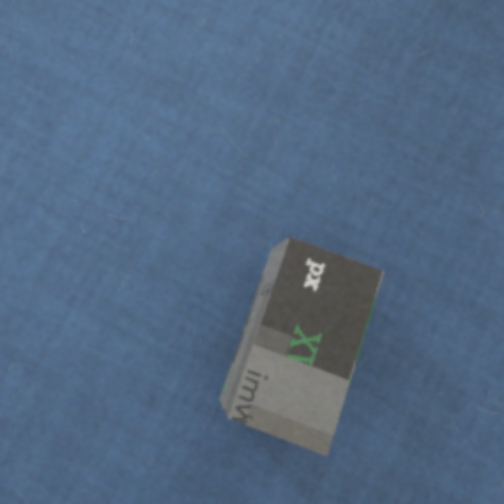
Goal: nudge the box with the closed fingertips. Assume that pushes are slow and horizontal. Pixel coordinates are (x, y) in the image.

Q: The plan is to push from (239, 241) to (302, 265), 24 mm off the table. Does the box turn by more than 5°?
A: Yes.
